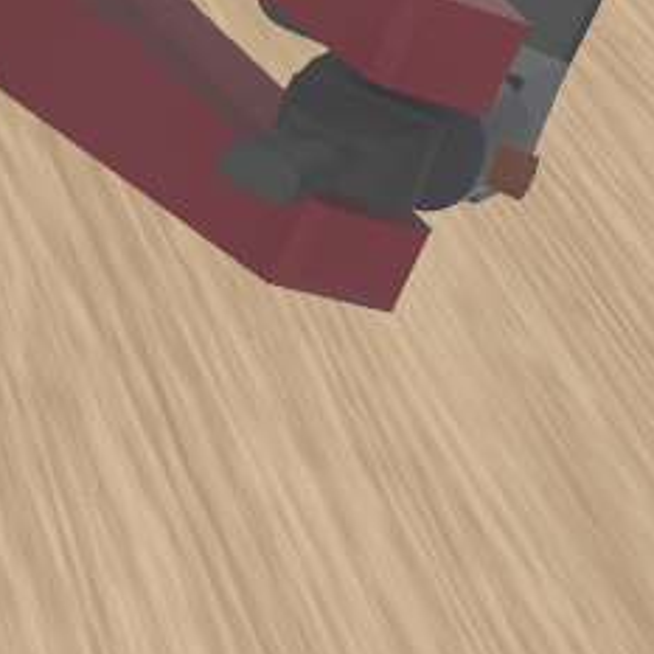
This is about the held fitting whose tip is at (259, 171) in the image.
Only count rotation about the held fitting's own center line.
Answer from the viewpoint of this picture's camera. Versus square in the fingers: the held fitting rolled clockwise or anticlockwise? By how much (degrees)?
4° anticlockwise

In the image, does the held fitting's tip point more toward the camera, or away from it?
toward
